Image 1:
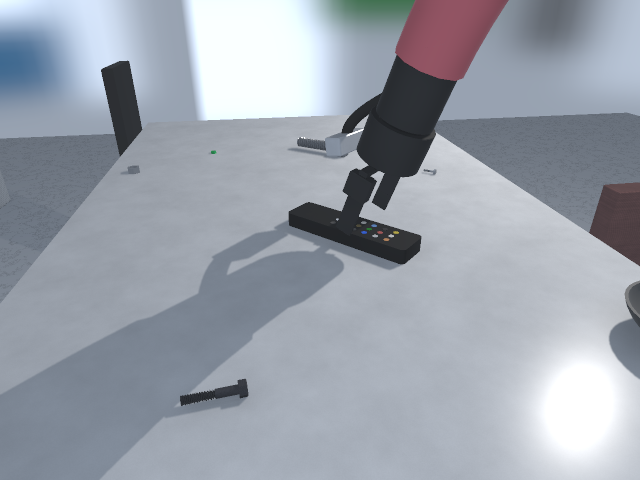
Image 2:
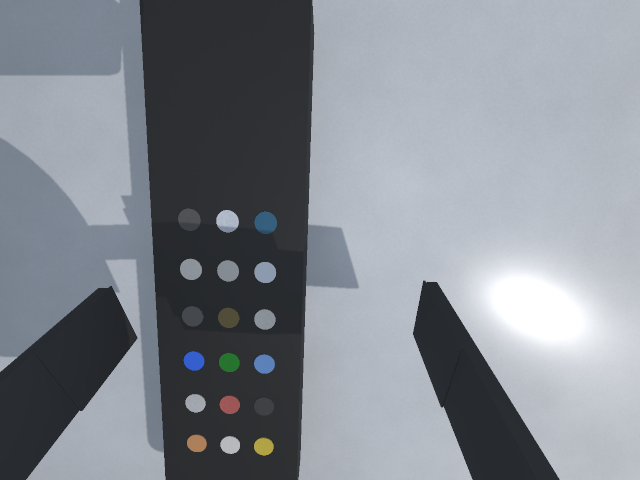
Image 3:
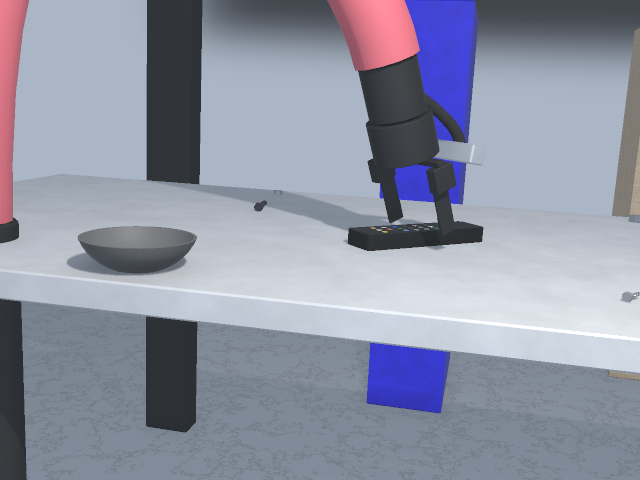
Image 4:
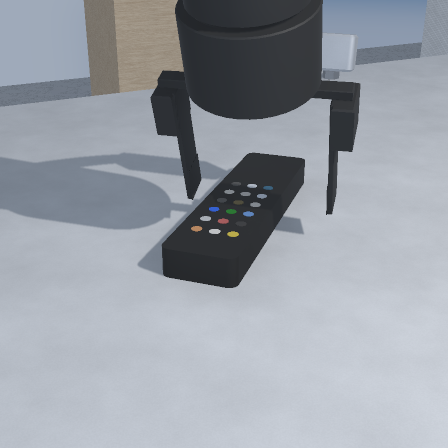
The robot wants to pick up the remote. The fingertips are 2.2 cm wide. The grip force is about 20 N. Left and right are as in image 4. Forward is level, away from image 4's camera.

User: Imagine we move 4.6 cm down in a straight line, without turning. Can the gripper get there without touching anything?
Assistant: No.
